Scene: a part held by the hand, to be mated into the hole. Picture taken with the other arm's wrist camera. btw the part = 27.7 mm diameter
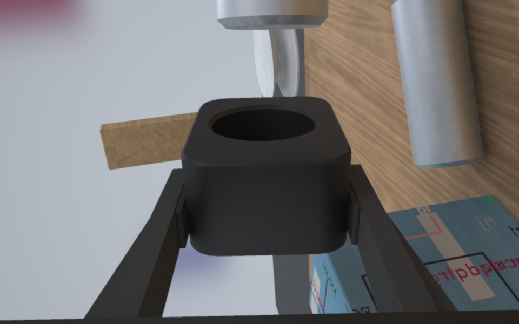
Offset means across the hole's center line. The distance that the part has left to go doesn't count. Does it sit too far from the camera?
No.
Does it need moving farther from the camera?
Yes.
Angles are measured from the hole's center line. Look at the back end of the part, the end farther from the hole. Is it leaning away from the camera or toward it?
Away
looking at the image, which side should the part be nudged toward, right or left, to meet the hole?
left
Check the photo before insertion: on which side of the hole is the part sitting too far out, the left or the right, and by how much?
The right, 2.9 mm
